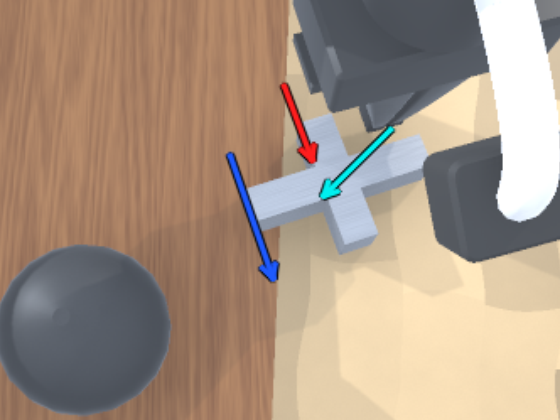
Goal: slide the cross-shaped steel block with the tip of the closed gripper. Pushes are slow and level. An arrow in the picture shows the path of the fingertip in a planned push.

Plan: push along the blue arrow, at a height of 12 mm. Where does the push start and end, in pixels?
From (230, 155) to (273, 278)

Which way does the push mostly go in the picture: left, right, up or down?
down

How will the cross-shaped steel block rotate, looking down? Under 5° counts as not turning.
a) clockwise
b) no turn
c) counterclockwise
c
